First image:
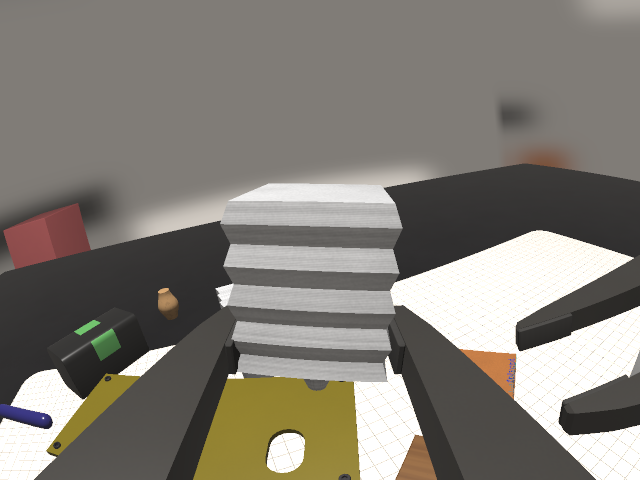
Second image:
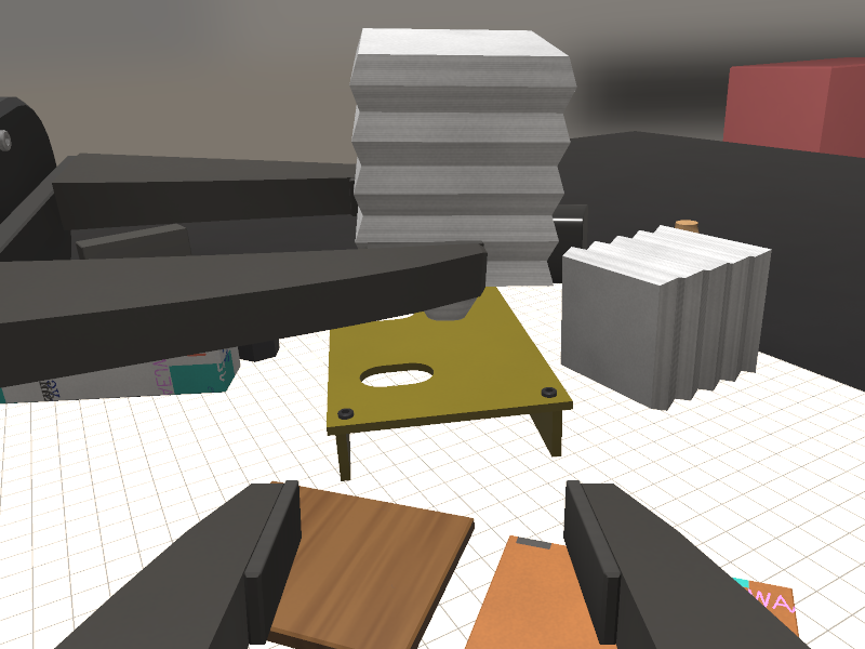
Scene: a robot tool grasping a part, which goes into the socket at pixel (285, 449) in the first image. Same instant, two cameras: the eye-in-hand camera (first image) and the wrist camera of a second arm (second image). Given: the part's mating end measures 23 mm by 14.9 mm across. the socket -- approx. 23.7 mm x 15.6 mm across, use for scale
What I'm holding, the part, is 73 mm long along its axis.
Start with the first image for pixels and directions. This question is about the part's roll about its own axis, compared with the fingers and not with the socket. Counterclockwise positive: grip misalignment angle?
-6°
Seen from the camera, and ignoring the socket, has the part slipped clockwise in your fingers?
Yes
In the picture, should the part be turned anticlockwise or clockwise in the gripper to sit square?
anticlockwise
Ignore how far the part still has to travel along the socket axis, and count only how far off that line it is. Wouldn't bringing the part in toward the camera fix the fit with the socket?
Yes
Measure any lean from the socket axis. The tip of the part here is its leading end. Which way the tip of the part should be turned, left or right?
It should be turned to the right.
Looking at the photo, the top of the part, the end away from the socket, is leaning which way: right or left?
right
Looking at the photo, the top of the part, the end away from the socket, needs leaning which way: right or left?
left
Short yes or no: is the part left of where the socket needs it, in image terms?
No
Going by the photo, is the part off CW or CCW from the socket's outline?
It's off 4° CW.
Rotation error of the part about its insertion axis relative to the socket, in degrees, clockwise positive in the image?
+4
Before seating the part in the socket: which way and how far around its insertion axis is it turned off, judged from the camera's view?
clockwise 4°
